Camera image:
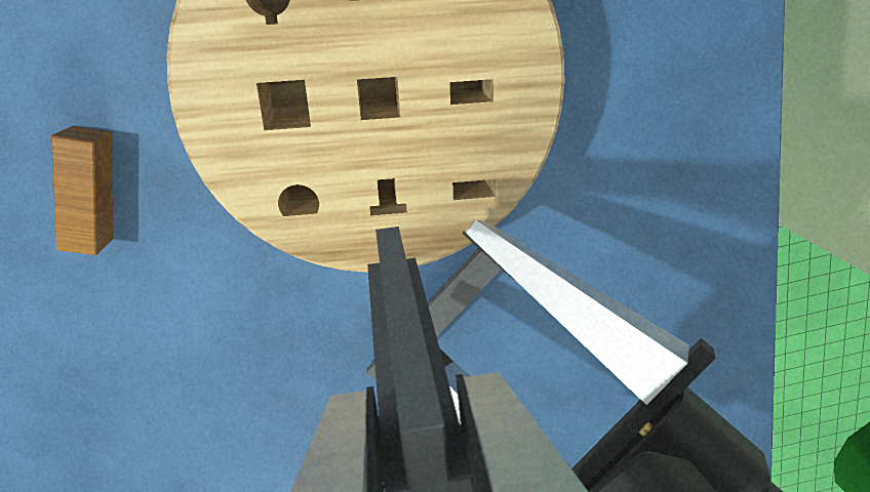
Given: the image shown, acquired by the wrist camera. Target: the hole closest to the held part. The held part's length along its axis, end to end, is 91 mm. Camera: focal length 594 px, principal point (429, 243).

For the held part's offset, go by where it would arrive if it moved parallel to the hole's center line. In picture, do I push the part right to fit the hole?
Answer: Yes
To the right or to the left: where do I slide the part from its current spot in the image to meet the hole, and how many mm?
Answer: To the right, 0.9 mm
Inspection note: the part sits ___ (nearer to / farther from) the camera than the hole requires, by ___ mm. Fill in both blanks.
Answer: Nearer to, 4.1 mm
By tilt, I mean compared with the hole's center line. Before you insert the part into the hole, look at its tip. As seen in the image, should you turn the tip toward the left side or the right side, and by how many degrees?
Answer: The right side, 2 degrees
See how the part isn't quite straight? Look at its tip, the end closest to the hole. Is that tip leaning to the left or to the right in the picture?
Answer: Left
